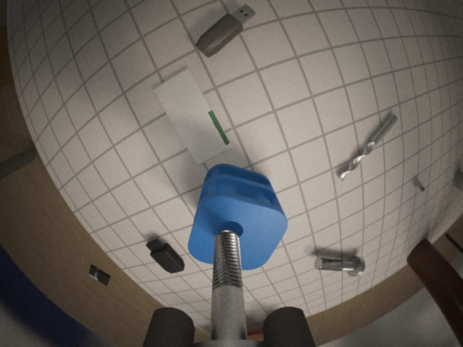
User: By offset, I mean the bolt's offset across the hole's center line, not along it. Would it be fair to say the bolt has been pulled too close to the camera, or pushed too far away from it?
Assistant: pushed
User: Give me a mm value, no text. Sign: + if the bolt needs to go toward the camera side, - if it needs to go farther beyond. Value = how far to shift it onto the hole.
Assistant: 3
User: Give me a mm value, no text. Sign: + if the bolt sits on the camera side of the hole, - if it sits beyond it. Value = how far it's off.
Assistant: -3
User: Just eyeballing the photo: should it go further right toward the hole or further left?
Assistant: It should go further right.
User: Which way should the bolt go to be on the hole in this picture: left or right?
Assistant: right
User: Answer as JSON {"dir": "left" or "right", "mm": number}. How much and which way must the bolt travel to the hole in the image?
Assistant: {"dir": "right", "mm": 2}
